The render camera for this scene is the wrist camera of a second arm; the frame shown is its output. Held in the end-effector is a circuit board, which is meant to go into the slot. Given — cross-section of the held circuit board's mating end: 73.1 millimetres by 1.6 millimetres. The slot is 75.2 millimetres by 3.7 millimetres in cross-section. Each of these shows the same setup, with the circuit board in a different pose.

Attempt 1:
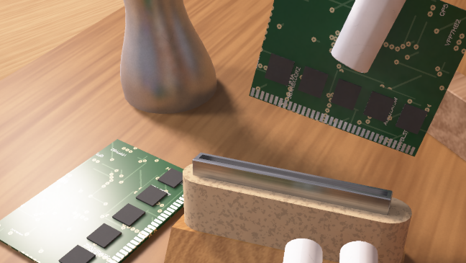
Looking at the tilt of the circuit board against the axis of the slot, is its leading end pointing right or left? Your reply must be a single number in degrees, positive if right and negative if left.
-12
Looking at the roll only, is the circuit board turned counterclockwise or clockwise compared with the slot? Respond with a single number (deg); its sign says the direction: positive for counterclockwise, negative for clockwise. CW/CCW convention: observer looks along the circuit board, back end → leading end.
6
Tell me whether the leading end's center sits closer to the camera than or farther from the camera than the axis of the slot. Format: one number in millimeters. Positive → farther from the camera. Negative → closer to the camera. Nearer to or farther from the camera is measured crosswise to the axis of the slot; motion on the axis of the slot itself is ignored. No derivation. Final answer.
23.0
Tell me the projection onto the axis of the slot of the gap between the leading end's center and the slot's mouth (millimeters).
12.7 mm

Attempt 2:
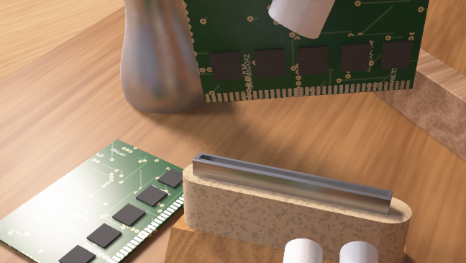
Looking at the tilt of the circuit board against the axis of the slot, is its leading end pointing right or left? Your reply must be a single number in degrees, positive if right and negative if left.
5
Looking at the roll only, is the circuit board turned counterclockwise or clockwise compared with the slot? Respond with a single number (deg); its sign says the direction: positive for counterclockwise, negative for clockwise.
22
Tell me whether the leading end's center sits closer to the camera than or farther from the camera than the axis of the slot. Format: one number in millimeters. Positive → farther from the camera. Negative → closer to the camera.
-1.3
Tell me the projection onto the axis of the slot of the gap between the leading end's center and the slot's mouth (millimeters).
32.8 mm

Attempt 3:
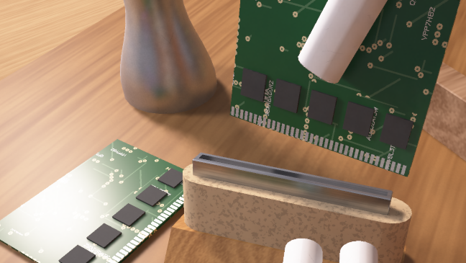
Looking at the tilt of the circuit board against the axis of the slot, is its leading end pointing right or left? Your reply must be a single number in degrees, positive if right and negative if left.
-4
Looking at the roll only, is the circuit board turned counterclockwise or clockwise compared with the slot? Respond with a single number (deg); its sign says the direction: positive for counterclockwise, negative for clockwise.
-11
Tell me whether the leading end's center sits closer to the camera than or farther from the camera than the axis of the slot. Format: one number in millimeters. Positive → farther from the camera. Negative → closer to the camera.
-1.1
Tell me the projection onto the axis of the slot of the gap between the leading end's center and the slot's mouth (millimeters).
14.1 mm
